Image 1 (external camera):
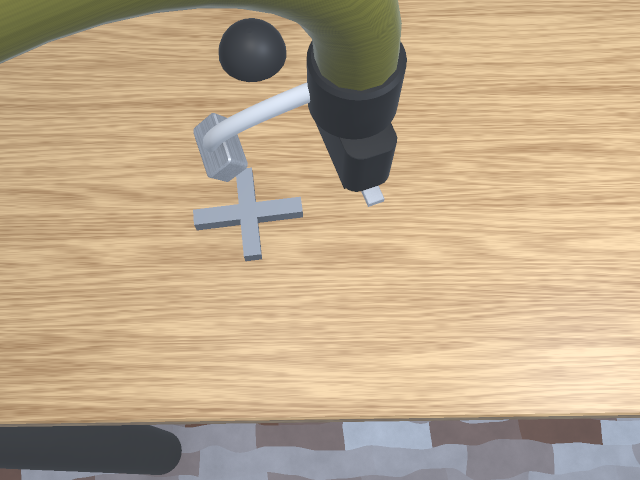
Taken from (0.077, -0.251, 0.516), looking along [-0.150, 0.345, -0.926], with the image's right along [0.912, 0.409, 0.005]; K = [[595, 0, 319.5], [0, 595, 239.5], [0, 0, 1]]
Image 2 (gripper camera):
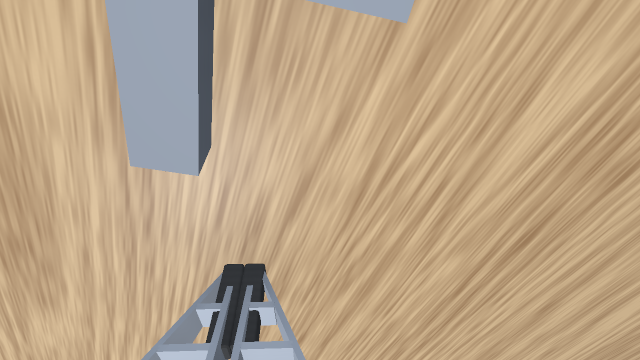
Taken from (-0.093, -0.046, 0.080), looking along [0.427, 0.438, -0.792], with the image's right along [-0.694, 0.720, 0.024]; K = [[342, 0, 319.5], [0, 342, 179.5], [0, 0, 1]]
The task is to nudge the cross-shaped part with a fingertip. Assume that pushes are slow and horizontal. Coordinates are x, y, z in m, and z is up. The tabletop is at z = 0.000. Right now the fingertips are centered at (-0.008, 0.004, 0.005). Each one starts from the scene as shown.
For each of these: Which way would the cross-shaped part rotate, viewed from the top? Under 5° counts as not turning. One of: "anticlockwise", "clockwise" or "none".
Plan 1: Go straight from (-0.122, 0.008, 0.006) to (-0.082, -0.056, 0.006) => none
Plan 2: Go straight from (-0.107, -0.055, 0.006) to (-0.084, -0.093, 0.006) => anticlockwise
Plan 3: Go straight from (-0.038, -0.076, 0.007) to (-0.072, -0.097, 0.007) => clockwise
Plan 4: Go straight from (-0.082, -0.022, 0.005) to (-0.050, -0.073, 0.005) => clockwise
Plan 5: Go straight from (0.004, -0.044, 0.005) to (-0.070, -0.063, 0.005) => anticlockwise
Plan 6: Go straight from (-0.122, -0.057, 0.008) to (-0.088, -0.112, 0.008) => anticlockwise
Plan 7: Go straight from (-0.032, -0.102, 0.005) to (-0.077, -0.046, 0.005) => anticlockwise
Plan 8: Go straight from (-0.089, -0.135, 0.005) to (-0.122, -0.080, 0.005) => clockwise
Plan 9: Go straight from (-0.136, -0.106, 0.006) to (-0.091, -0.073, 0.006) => none
